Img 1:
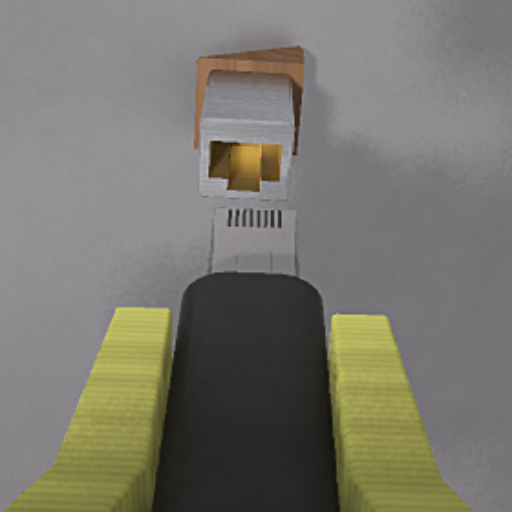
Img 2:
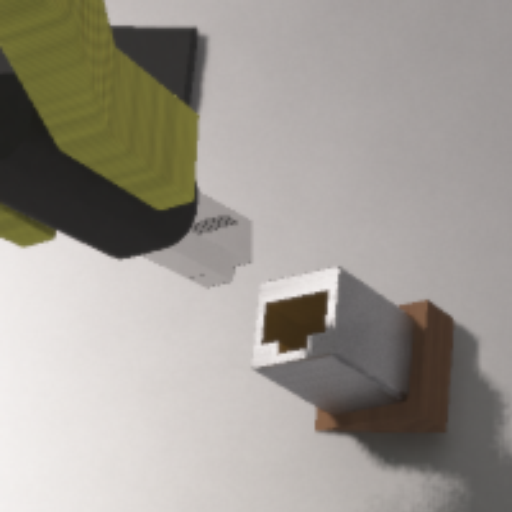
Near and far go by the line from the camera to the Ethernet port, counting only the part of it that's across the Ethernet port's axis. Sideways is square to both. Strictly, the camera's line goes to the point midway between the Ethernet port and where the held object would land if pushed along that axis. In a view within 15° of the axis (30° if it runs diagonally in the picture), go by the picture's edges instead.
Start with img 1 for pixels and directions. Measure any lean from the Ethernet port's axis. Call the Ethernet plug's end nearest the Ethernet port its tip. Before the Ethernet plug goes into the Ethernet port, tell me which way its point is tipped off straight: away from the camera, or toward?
Toward

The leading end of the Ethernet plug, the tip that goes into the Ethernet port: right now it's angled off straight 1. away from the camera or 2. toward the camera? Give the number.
2

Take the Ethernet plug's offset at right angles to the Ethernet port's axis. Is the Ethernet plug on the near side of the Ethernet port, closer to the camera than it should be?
Yes

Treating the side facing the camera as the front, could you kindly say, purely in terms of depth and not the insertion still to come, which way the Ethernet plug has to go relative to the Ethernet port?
Toward the back

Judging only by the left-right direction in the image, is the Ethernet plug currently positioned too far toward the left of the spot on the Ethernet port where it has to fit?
No

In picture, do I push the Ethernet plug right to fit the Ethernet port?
No
